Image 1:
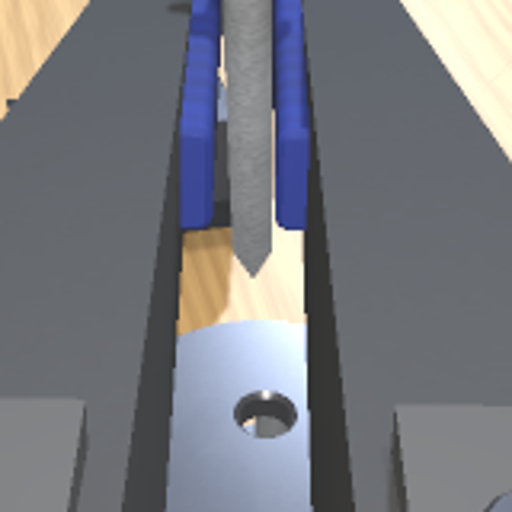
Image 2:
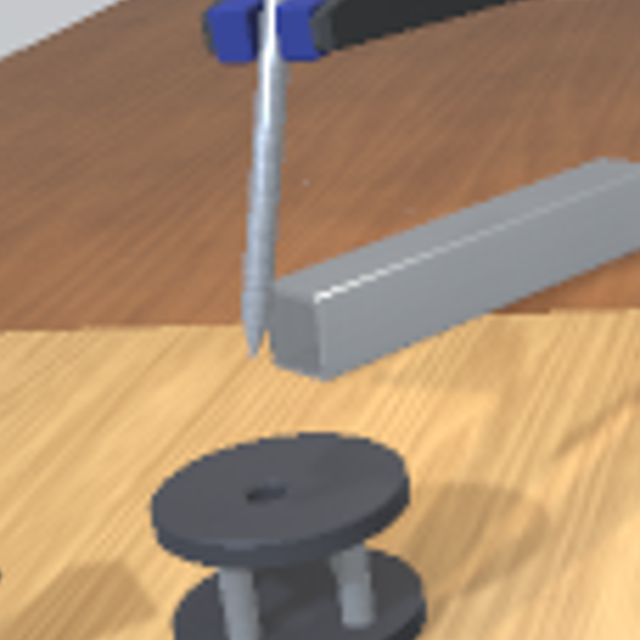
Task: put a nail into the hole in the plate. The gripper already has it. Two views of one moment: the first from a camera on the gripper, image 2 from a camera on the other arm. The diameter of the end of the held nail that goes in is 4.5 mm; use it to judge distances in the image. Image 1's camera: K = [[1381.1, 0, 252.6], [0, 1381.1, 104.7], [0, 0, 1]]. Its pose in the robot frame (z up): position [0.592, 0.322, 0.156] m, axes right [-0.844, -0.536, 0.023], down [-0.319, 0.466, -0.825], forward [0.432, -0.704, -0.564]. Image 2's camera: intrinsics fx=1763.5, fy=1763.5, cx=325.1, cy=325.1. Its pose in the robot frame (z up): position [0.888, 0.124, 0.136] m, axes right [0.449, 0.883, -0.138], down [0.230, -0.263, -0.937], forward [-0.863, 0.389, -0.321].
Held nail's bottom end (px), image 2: [253, 358]
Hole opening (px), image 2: [266, 491]
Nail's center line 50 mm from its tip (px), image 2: [276, 24]
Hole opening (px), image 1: [265, 413]
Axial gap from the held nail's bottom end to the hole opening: 2.26 cm
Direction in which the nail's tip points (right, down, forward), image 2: [-0.07, 1.00, 0.04]
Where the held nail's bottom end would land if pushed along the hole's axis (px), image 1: [248, 409]
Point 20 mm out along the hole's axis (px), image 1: [270, 295]

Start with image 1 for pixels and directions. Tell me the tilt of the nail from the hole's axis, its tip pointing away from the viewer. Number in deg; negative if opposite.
20.2

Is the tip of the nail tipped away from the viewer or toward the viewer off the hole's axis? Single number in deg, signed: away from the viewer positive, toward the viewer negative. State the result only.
20.2
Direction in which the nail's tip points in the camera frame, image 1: [0.01, 0.58, 0.81]
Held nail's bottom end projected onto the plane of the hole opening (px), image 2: [275, 494]
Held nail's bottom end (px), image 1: [253, 275]
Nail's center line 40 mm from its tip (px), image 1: [248, 71]

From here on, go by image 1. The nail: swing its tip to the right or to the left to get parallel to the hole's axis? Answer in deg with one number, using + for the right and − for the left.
-1.3
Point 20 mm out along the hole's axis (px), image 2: [246, 372]

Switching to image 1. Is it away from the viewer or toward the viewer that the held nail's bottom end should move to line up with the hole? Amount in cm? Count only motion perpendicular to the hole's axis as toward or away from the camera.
Toward, 0.06 cm

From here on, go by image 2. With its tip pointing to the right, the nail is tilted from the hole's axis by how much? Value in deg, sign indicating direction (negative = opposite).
-13.3
